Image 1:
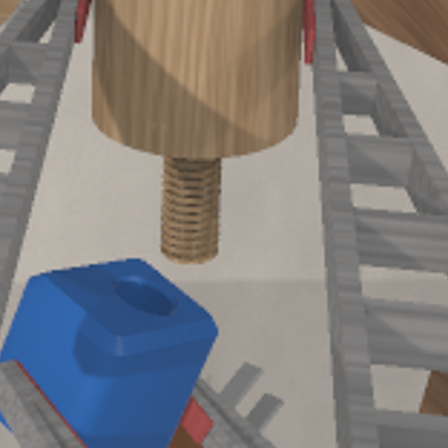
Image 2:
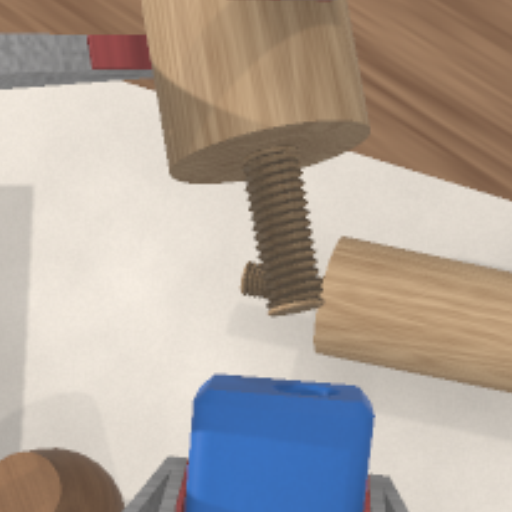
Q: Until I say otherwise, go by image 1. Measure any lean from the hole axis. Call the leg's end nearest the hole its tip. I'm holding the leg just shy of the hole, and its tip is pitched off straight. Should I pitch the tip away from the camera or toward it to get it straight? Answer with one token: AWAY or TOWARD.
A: TOWARD
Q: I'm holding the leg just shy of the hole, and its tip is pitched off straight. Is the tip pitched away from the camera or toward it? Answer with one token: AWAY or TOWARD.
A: AWAY
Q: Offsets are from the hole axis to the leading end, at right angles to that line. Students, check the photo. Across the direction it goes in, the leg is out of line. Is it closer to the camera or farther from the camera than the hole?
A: Closer
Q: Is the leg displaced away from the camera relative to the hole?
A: No
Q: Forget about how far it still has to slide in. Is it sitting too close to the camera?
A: Yes
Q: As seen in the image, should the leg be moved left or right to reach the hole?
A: Left
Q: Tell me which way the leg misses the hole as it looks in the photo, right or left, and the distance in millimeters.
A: Right, 3 millimeters
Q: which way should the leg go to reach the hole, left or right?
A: left
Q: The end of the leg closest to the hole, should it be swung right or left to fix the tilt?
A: It should be swung left.
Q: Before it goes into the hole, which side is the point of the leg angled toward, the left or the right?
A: It's angled toward the right.
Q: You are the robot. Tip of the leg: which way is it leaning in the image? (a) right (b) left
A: a
